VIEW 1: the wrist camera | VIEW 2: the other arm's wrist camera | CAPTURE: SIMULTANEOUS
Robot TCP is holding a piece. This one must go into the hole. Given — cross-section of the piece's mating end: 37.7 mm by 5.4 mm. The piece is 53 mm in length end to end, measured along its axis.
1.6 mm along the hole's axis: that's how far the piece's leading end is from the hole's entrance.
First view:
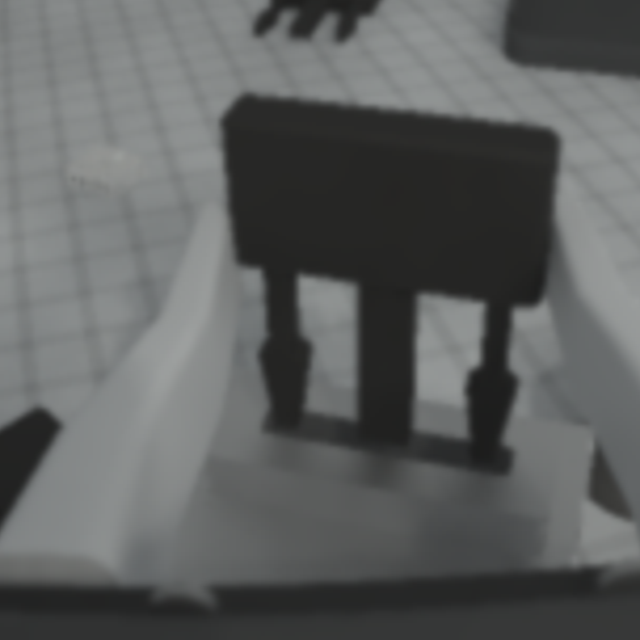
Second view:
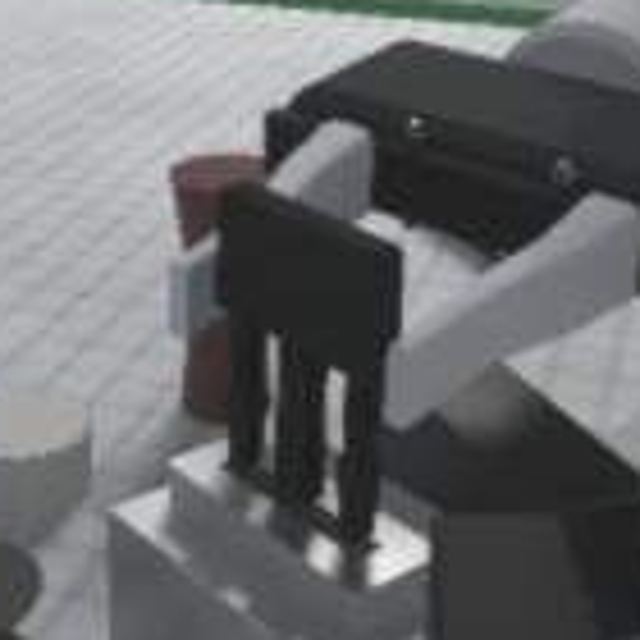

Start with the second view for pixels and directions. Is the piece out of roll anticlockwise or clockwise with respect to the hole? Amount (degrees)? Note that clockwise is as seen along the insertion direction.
0 degrees

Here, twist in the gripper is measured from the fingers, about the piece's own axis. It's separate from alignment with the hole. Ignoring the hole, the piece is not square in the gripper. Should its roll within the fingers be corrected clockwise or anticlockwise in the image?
Anticlockwise

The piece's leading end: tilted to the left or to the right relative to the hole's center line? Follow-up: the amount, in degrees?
0 degrees

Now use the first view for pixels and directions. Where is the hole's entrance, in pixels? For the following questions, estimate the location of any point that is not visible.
[386, 440]

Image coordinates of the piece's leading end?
[386, 433]

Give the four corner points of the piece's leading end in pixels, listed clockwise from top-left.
[283, 402], [501, 439], [495, 465], [272, 425]

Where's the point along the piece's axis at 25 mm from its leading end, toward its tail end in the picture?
[387, 301]

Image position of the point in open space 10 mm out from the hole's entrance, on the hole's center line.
[387, 391]

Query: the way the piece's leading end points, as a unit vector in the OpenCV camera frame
[0.03, 0.82, 0.57]

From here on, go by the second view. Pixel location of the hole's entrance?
[297, 504]

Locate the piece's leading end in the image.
[298, 495]

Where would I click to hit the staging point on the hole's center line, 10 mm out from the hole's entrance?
[298, 452]

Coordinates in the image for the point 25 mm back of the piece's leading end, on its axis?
[302, 364]

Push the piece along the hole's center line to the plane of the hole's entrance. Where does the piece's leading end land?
[298, 503]

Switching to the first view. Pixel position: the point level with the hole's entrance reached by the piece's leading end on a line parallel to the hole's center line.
[386, 441]

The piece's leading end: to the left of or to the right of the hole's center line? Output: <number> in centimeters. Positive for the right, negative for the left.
0.0

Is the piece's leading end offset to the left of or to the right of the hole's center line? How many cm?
0.0 cm
